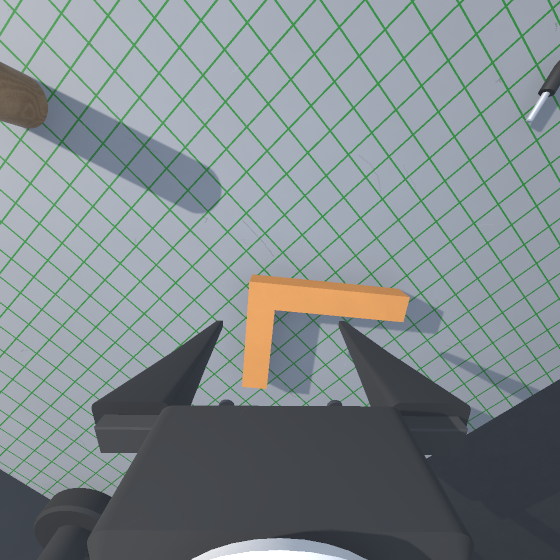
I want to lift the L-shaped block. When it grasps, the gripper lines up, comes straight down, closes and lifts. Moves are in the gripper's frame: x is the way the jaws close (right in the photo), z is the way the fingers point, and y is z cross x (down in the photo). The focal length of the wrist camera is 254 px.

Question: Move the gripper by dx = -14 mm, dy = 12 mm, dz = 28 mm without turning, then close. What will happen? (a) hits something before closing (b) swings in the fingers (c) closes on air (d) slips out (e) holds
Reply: c
